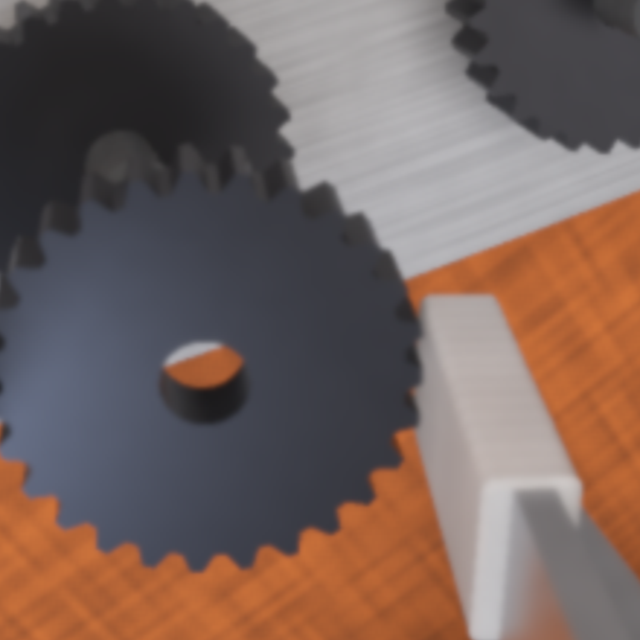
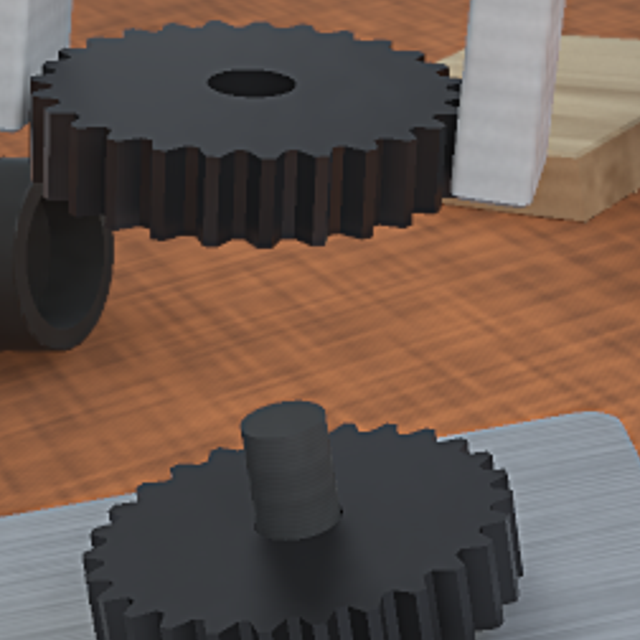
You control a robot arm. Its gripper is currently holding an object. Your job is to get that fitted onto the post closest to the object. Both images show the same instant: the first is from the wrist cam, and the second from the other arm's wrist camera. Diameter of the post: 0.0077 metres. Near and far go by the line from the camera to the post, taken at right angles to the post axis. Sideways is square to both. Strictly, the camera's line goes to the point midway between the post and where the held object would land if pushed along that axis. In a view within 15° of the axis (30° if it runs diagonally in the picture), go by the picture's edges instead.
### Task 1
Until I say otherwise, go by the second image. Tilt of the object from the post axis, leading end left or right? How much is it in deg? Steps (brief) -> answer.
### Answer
Leading end at (248, 166)
10 mm back along its center line: (252, 62)
If it were straight, that would be at (231, 61)
The difference has a component of 20.1 px right
At about 11.12 px/mm, that's 20.1 / 11.12 = 1.8 mm
Its back end leans asin(1.8 / 10) = 10° that way, so its leading end points left
Final answer: 10° left

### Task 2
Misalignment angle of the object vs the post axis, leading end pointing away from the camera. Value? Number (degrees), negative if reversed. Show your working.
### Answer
If it were straight, the object would be seen about 73° from end-on
It's seen about 70° from end-on
Its back end leans 73 - 70 = 3° closer to the camera, so its leading end points farther from the camera
Final answer: +3

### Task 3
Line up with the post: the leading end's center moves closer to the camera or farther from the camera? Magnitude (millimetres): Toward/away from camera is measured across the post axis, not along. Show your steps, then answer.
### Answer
The second image: leading end at (248, 166), post at (282, 419)
The first image: leading end at (201, 347), post at (138, 194)
Let g be the gap along the axis, d the offset away from the second image's camera, and s the offset to the right in the second image
s ≈ 0.5 mm
In the second image it looks 23.0 mm out along the axis: 0.92 g + 0.4 d = 23.0
In the first image it looks 15.1 mm out along the axis: 0.37 g + 0.91 d - 0.19 s = 15.1
Solving: g = 21.5 mm, d = 7.9 mm
Final answer: 7.9 mm closer

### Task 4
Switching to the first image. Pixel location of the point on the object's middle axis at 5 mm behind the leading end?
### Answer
(203, 370)

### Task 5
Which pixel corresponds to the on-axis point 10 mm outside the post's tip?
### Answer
(157, 227)

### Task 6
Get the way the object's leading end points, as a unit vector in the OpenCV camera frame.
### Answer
[-0.14, -0.19, 0.97]

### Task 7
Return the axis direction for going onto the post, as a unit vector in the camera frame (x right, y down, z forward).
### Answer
[-0.33, -0.19, 0.93]

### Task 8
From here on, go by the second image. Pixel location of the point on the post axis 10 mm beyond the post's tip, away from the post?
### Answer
(266, 315)

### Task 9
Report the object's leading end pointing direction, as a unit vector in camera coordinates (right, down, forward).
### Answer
[-0.06, 0.96, 0.26]

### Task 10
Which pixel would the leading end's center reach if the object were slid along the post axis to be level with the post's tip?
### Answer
(283, 383)

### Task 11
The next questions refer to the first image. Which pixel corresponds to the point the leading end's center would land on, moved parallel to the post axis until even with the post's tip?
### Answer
(154, 263)
